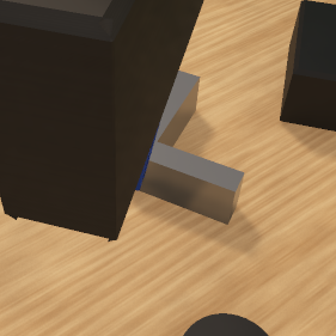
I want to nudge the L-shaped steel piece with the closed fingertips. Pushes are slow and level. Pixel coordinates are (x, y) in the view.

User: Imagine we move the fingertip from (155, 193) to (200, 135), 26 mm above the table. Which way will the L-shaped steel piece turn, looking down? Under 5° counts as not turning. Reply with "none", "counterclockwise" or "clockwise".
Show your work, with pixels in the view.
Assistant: In the view, it goes mostly up.
The center of mass is at (173, 148). Projected to the push's height, it's at (174, 137).
The push's line passes right of the center of mass.
Pushing up, right of the center of mass, turns it counterclockwise.
Answer: counterclockwise
